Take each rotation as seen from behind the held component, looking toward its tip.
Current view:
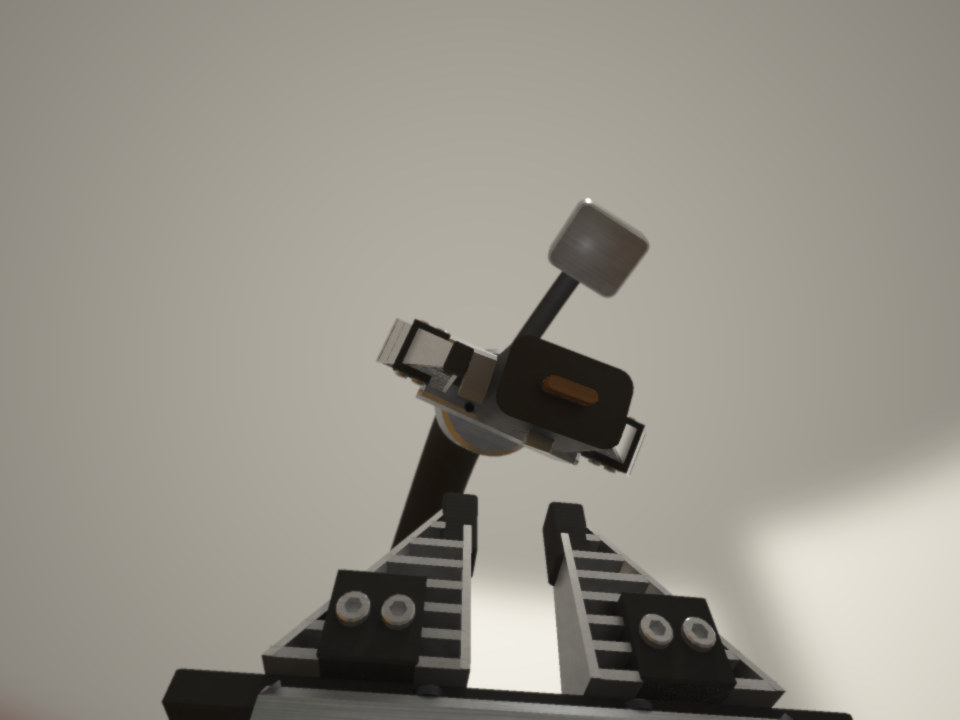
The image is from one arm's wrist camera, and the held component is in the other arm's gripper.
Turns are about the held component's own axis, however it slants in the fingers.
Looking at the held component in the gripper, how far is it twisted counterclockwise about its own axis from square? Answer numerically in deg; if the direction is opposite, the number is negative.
-5
